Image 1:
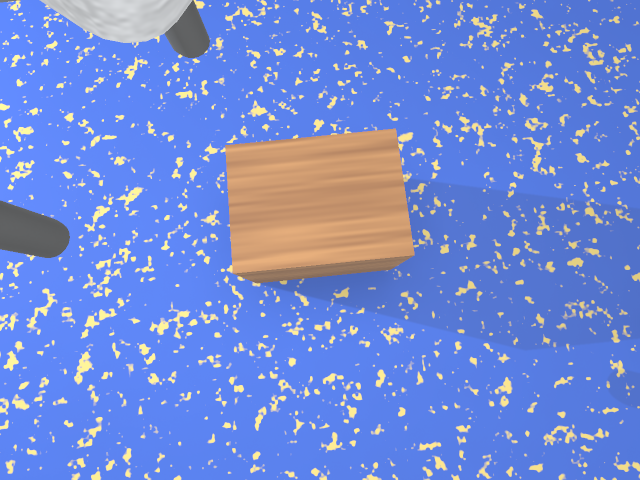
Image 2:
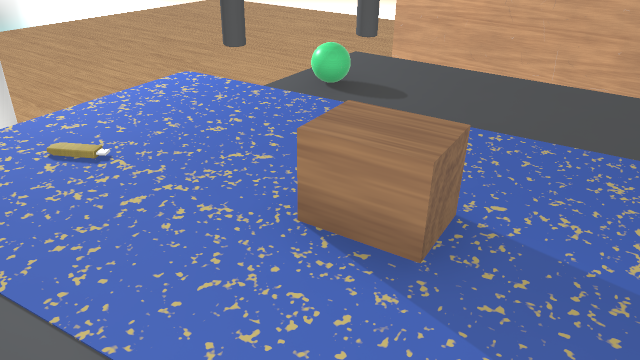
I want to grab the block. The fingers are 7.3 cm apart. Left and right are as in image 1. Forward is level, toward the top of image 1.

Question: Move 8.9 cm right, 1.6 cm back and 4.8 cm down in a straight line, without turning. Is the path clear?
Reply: No
